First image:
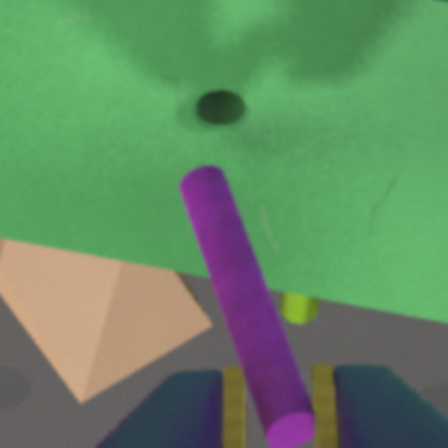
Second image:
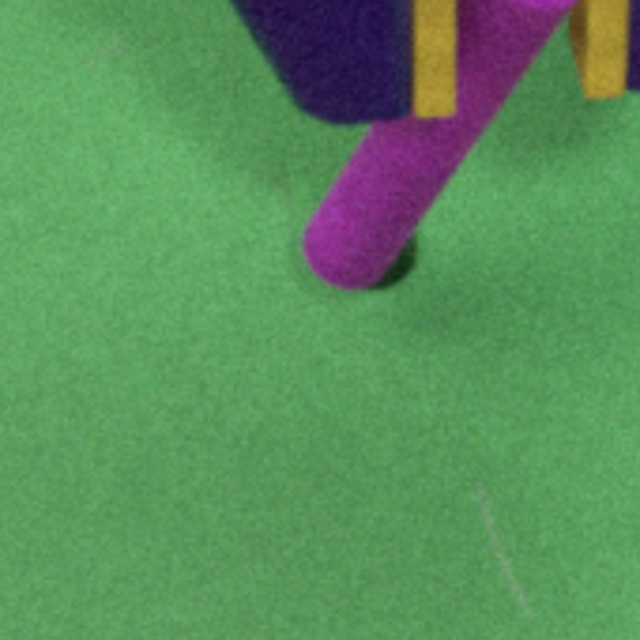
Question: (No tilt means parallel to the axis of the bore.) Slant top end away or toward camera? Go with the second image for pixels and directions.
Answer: toward

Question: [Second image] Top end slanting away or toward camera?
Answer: away

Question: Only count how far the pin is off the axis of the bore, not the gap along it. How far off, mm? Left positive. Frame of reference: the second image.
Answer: 1.2 mm

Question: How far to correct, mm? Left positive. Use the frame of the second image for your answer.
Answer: -1.2 mm

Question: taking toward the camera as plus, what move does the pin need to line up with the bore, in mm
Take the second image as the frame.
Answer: -2.9 mm

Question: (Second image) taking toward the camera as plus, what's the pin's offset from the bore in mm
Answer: +2.9 mm

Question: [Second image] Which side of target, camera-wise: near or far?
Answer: Near.

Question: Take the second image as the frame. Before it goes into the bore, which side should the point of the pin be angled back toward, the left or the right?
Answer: It should be angled back toward the right.
